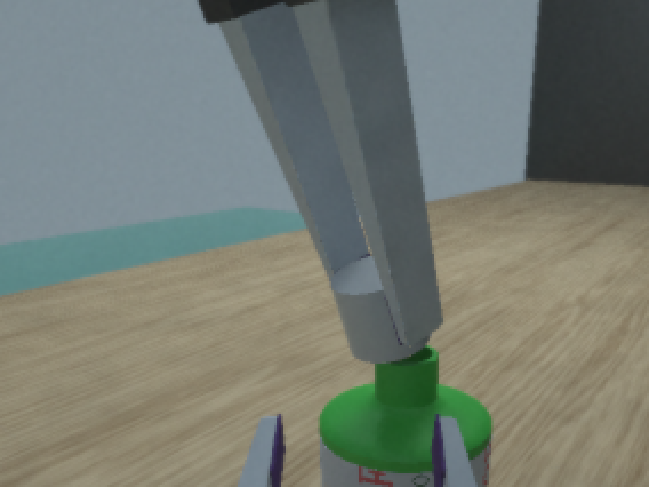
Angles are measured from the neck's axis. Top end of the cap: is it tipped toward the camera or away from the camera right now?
toward
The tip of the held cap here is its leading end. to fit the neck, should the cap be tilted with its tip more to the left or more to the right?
left
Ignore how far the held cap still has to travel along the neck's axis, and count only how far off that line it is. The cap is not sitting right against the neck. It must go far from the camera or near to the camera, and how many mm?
Far from the camera, by 3.2 mm.
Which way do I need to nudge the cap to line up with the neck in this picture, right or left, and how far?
Right, 4.4 mm
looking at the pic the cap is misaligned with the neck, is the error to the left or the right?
to the left
